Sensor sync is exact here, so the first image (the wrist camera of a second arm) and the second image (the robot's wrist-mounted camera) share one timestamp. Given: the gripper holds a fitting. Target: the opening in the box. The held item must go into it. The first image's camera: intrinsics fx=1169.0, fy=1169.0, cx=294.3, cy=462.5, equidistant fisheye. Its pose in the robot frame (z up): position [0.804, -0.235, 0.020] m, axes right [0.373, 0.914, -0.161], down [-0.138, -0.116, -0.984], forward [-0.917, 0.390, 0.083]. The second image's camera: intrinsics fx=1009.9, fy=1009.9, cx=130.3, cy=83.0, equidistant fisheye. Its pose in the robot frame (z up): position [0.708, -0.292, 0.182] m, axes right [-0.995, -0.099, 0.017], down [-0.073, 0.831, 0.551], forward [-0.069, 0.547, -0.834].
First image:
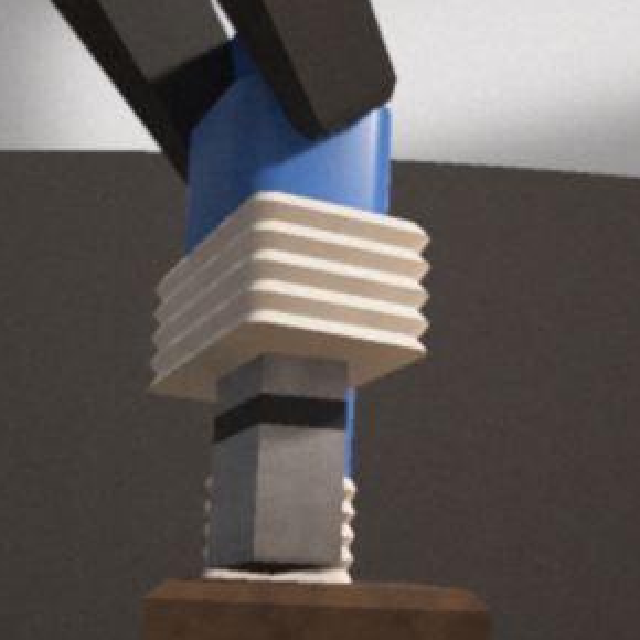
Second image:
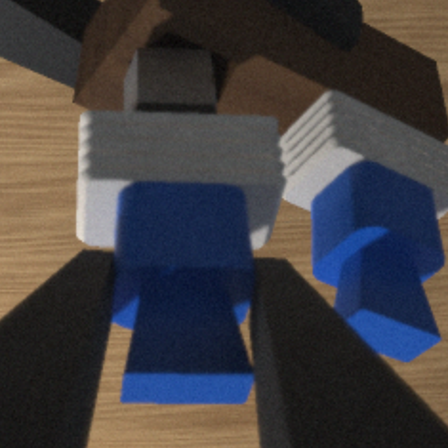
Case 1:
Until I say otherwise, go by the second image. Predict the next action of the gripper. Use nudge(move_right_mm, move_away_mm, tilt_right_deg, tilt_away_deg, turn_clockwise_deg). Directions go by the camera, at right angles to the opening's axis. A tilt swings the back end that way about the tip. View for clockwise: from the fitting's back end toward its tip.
nudge(3.3, 1.6, -5, -3, 25)
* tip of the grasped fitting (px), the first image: (267, 568)
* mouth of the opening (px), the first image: (266, 582)
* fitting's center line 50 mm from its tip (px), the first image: (288, 141)
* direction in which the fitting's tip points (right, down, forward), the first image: [-0.04, 0.98, -0.18]
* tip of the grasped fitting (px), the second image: (171, 64)
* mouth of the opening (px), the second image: (188, 65)
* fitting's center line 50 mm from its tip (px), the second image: (182, 289)
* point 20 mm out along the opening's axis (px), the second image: (185, 141)
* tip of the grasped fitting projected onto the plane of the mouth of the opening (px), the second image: (171, 58)
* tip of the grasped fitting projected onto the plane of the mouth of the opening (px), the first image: (266, 583)
